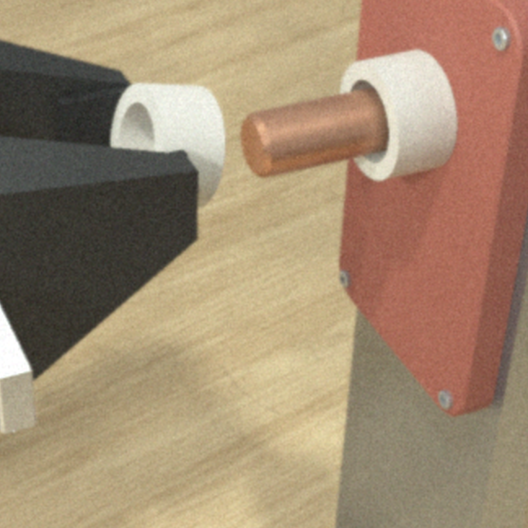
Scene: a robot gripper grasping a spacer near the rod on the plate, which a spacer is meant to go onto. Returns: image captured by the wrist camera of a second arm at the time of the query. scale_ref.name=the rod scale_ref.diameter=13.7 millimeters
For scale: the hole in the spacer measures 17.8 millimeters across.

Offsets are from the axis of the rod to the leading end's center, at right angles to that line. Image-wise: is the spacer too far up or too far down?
Too far up

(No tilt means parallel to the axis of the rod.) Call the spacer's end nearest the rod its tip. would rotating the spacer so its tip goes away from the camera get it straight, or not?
no

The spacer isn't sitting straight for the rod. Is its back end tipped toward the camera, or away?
Toward

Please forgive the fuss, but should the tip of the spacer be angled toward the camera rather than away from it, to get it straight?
Yes

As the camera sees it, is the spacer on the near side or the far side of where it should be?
the far side

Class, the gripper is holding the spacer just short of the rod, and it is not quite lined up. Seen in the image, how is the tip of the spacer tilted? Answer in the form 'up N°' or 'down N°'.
down 12°

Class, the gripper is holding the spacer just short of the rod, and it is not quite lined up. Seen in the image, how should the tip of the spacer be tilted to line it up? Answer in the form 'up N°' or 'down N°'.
up 12°

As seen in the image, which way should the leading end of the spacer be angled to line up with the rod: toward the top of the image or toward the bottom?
top
